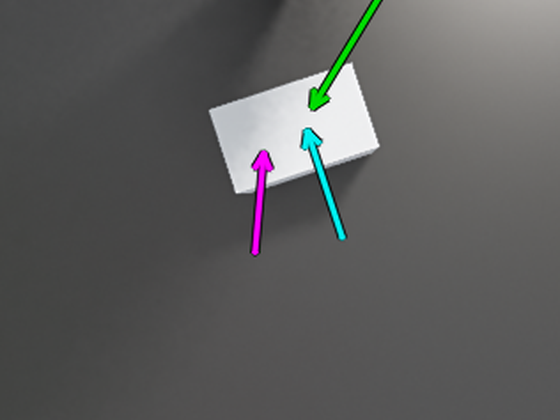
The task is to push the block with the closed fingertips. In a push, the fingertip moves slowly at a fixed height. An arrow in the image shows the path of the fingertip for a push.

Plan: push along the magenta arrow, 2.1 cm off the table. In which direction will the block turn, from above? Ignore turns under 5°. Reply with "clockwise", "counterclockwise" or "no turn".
clockwise

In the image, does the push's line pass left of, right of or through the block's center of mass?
Left of it

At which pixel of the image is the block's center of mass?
(296, 132)

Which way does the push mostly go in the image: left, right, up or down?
up

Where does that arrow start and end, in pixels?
From (255, 252) to (263, 153)
